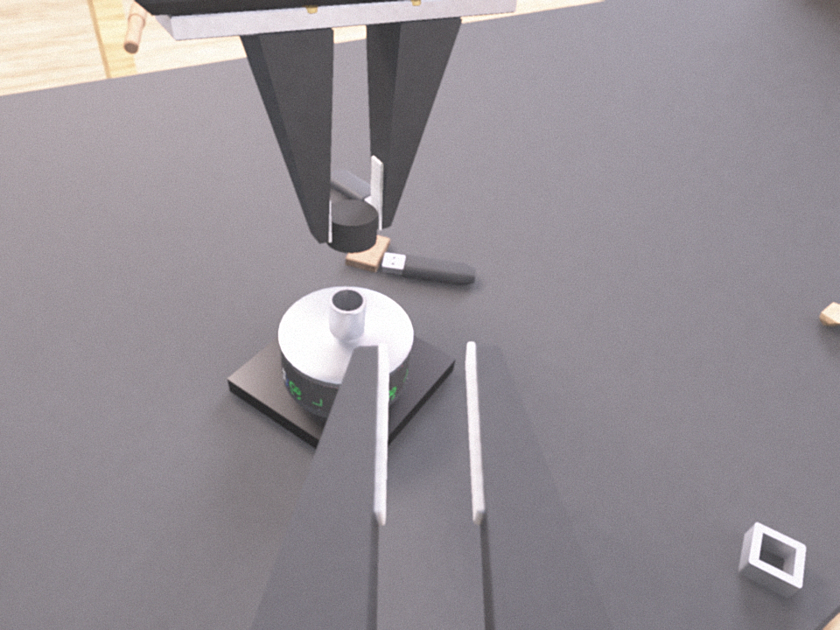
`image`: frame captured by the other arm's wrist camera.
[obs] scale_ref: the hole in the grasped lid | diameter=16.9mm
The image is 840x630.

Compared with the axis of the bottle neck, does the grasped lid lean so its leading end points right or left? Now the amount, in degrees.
right, 2°
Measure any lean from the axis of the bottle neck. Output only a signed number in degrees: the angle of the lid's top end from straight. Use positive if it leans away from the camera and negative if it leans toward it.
7
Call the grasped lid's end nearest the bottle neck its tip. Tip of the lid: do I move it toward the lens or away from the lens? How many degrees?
Away from the lens, 7°
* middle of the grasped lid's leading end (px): (351, 240)
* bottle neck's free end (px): (347, 300)
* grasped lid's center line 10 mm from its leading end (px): (351, 217)
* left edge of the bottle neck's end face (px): (328, 299)
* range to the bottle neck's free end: 27.5 cm
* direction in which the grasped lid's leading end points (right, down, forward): [-0.06, 0.79, 0.61]
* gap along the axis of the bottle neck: 33 mm
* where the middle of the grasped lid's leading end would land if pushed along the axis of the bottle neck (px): (349, 300)
